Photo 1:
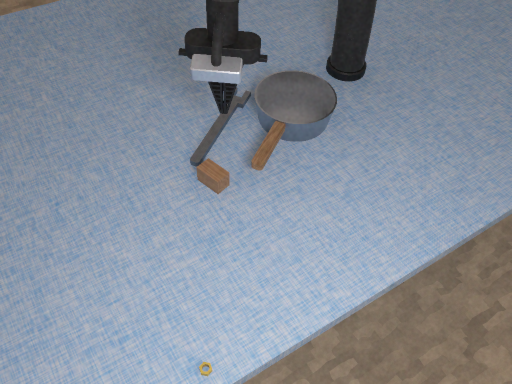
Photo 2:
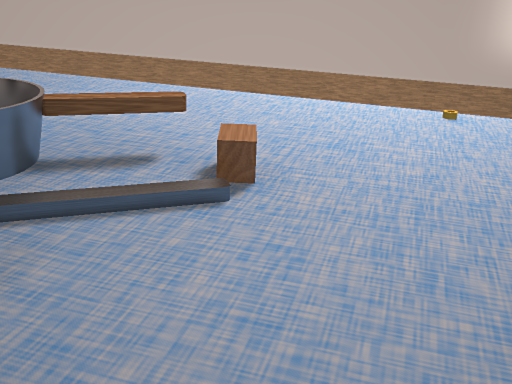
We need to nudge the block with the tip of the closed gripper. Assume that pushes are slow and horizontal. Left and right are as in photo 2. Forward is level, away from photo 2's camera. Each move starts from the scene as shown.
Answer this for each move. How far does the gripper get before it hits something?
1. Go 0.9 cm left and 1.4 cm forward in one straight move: All the way
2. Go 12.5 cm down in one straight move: All the way
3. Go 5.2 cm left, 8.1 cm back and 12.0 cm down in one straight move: All the way
